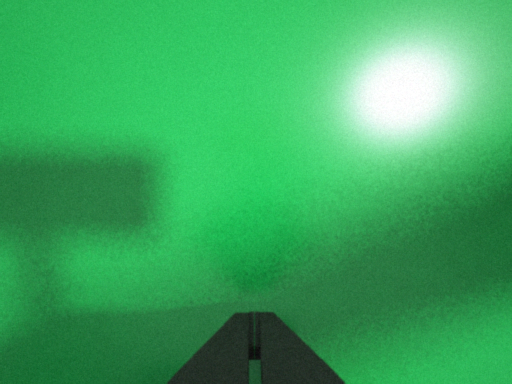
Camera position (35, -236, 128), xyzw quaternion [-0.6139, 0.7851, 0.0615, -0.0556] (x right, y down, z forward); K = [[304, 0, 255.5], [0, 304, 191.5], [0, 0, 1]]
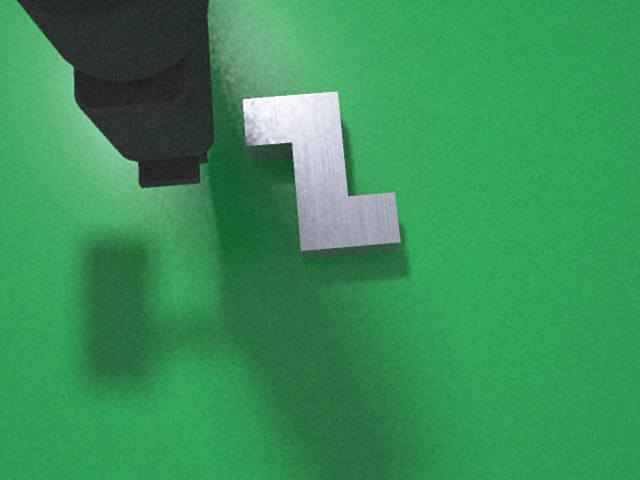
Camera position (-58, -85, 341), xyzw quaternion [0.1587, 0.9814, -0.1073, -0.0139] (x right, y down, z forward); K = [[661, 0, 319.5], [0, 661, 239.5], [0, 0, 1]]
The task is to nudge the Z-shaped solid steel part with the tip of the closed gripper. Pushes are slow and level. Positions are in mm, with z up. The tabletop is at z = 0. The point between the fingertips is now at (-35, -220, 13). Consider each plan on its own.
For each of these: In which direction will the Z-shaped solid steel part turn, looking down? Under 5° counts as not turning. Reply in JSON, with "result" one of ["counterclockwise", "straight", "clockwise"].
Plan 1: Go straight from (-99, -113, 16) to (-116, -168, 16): {"result": "counterclockwise"}
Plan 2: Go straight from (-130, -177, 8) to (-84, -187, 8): {"result": "straight"}
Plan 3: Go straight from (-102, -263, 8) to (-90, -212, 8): {"result": "straight"}
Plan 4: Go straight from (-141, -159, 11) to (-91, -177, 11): {"result": "clockwise"}
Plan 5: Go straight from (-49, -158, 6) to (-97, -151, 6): {"result": "counterclockwise"}
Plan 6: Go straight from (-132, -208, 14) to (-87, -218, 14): {"result": "counterclockwise"}
